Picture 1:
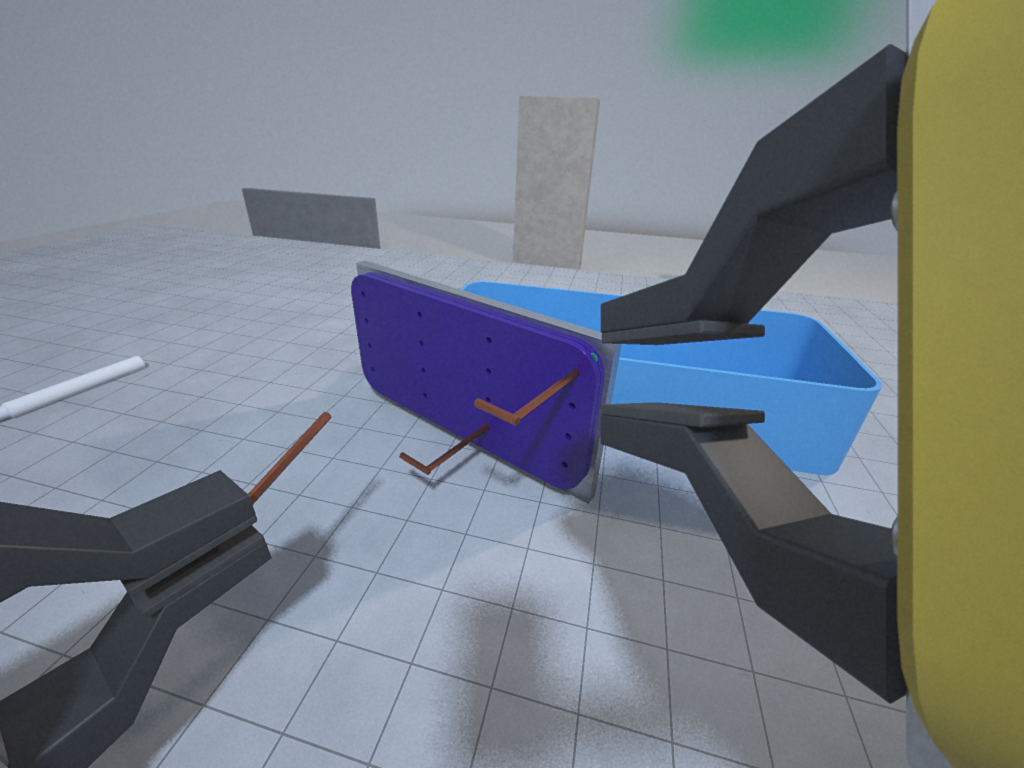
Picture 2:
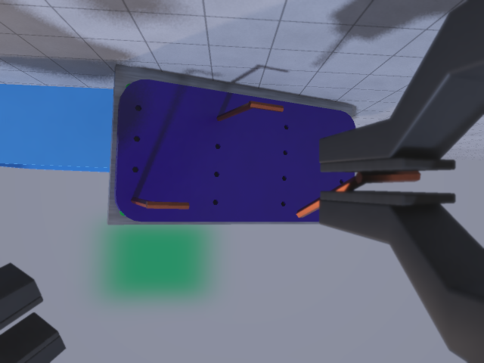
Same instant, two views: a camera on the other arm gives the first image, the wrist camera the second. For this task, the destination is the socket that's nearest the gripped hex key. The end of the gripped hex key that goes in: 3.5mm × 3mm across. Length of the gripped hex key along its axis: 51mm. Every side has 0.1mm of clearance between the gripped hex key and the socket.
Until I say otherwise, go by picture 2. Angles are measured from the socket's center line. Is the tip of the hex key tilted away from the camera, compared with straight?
Yes

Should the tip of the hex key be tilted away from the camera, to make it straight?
No

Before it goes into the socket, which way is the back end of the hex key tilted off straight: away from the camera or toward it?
The back end is tilted 14.4° toward the camera.

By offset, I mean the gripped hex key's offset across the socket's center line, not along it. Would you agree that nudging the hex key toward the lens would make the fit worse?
No

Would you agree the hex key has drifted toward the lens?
No

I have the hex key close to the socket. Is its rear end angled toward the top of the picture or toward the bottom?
Top
